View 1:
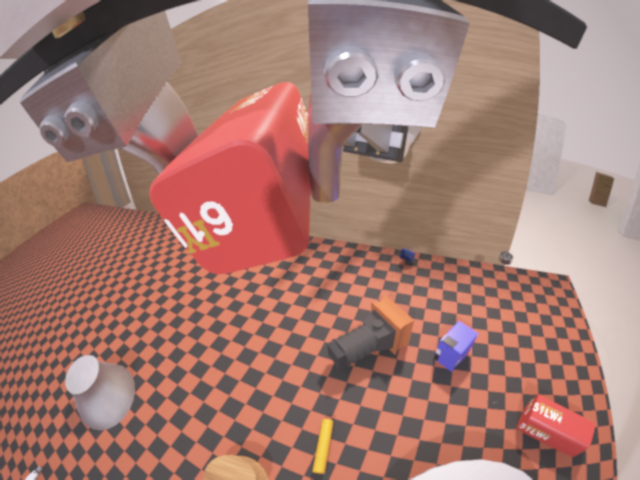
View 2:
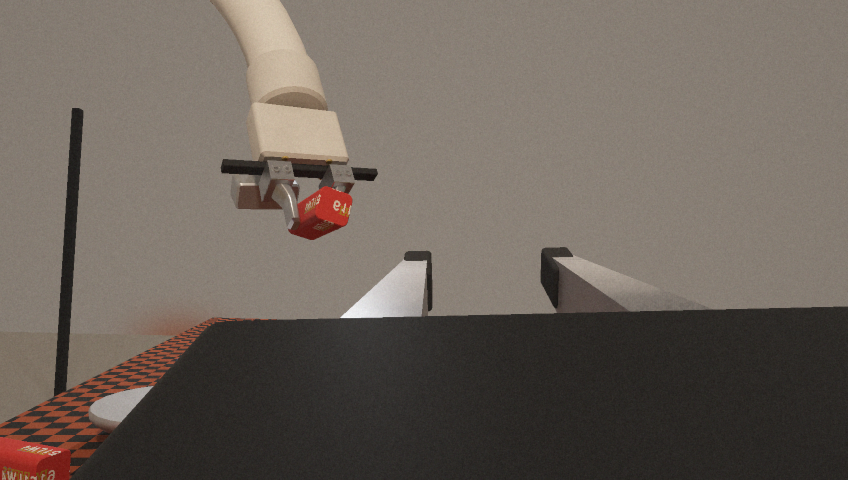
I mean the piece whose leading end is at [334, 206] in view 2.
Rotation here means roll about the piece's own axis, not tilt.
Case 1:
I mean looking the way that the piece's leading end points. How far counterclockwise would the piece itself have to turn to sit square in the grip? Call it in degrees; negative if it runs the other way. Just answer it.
-18

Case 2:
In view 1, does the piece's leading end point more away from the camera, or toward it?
away
